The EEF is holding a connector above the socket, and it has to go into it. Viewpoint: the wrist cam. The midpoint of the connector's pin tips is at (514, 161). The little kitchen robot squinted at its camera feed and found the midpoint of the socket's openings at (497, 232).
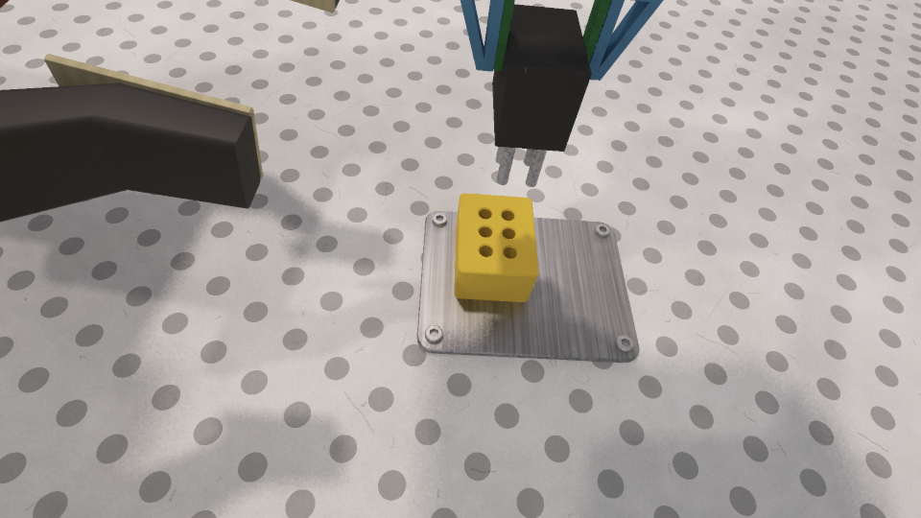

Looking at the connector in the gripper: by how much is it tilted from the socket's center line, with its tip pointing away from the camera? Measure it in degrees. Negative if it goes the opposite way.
0
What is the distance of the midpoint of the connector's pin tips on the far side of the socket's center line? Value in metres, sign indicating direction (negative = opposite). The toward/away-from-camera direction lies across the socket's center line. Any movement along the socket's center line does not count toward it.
0.0001
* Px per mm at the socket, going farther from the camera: 2.3
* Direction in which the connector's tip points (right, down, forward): [-0.09, 0.57, 0.82]
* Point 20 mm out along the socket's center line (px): (507, 191)
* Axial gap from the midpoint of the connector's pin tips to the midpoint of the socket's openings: 0.0325 m
